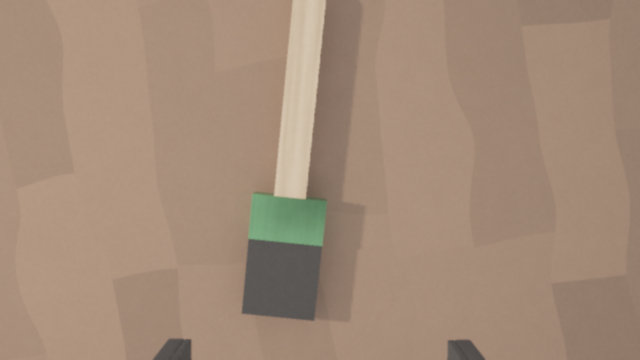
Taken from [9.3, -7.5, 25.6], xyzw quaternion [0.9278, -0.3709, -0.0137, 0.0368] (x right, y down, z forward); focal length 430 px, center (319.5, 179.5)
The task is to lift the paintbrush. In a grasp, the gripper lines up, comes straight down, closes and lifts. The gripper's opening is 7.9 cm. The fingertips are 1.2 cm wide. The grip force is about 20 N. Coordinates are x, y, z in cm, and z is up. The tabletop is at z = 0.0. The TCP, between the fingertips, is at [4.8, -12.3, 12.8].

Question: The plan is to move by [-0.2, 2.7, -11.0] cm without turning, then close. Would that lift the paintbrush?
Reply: No.
